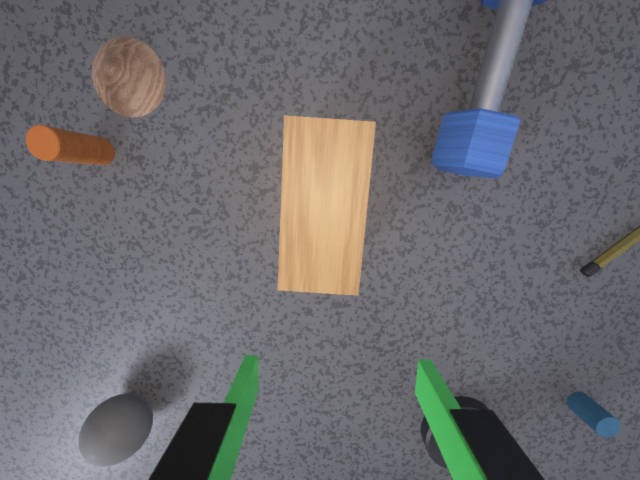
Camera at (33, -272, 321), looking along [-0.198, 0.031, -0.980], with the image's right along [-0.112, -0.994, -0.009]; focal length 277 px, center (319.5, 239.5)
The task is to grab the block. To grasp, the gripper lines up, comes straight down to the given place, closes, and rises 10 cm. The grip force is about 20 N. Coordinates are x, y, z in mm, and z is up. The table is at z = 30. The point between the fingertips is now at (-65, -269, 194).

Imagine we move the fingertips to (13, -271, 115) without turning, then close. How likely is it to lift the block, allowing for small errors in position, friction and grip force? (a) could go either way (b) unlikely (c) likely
c

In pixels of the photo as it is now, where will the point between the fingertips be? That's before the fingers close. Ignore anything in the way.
(323, 211)
